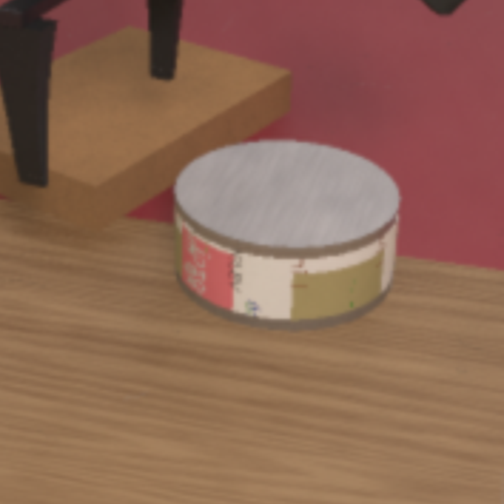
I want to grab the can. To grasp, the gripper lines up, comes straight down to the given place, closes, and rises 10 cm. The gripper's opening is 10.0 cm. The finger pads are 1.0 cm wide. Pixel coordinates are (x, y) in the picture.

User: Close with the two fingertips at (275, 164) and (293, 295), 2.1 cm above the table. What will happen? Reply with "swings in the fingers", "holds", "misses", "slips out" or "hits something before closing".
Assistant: holds
